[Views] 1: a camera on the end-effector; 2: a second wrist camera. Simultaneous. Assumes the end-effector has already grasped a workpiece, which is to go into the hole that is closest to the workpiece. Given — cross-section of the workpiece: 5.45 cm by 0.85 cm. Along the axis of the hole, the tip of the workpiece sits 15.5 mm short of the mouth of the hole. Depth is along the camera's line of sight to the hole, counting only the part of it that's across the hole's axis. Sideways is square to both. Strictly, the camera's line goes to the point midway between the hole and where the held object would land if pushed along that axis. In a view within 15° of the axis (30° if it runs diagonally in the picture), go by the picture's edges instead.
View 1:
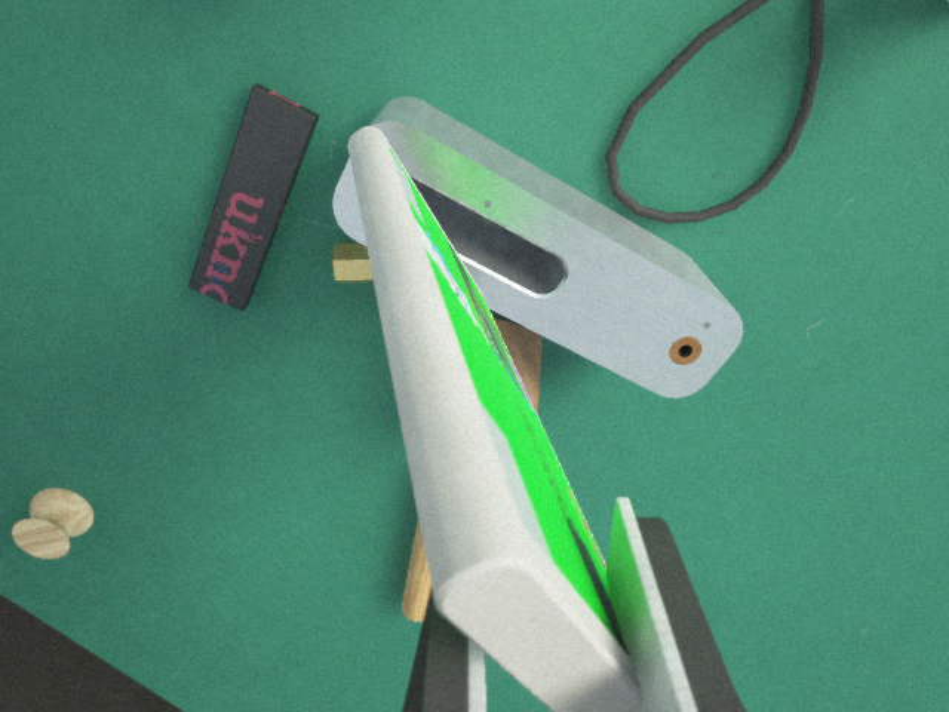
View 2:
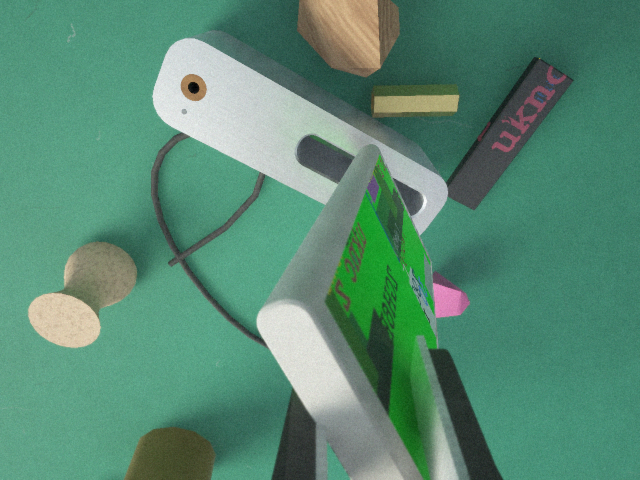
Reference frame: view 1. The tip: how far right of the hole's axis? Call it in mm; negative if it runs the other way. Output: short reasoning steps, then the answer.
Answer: Tip at x=421, y=228, hole at x=469, y=235
Gap along the axis ≈ 15.5 mm
Pushed straight in, it lands at x=425, y=209
Its miss has a component of 46.6 px left
Scale that way ≈ 3.77 px/mm
Offset = 46.6 / 3.77 = 12.4 mm
=> -12.4
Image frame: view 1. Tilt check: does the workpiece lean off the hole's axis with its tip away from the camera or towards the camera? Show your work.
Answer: Tip at x=421, y=228
50 mm back along its center line: x=462, y=341
If it were straight, that would be at x=403, y=317
The difference has a component of 22.4 px away from the camera
At about 5.04 px/mm, that's 22.4 / 5.04 = 4.4 mm
Its back end leans asin(4.4 / 50) = 5° that way, so its tip points towards the camera
=> towards
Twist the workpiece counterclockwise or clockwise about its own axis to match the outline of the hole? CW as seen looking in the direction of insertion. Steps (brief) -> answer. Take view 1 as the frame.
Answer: Across its tip, its midline runs from x=408, y=236 to x=434, y=220
Matched to the hole, that would run from x=414, y=241 to x=428, y=214
So it's rolled about 32° clockwise
=> counterclockwise
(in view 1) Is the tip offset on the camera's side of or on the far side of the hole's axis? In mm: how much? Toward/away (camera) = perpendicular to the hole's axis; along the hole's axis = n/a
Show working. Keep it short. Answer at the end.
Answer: View 1: tip at x=421, y=228, hole at x=469, y=235
View 2: tip at x=395, y=210, hole at x=362, y=178
Let g be the gap along the axis, d the offset away from view 1's camera, and s the offset to the right in view 1
s ≈ -12.4 mm
In view 1 it looks -1.8 mm out along the axis: 0.31 g + 0.94 d + 0.11 s = -1.8
In view 2 it looks 15.1 mm out along the axis: 0.37 g - 0.86 d - 0.36 s = 15.1
Solving: g = 15.7 mm, d = -5.6 mm
=> camera's side, 5.6 mm
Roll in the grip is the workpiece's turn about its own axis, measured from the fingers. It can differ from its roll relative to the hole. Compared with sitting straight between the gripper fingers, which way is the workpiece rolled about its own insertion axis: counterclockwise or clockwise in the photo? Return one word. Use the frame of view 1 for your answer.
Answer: counterclockwise
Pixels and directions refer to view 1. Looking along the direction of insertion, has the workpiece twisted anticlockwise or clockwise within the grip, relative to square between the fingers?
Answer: anticlockwise
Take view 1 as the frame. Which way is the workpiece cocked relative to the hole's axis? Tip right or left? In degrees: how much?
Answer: left, 12°
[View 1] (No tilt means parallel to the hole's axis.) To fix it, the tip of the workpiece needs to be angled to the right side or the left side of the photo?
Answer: It needs to be angled to the right side.
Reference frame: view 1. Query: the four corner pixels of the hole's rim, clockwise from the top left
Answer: x=381, y=161, x=572, y=266, x=548, y=301, x=361, y=203
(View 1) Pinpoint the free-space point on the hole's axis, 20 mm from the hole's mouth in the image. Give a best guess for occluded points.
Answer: x=469, y=262
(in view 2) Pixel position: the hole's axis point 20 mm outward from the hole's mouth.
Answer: x=367, y=198
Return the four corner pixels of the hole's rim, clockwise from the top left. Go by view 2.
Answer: x=306, y=130, x=429, y=198, x=412, y=221, x=292, y=157
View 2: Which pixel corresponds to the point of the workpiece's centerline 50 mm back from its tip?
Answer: x=388, y=265
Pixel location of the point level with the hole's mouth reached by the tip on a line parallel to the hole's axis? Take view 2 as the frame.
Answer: x=389, y=194
